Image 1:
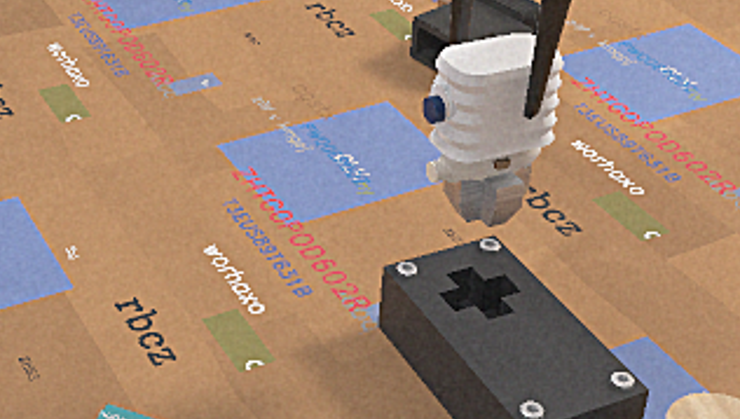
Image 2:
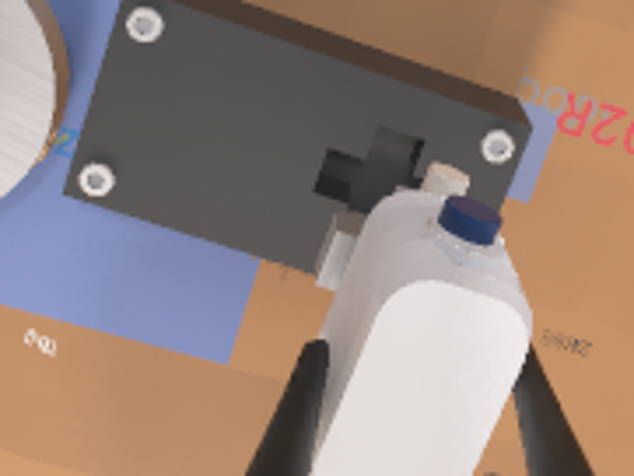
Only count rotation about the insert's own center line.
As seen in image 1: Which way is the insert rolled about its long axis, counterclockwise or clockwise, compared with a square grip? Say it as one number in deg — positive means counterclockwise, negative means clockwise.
-22.3
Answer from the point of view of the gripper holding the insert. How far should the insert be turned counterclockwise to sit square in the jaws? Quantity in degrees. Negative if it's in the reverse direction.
22.3
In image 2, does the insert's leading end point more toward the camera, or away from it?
away
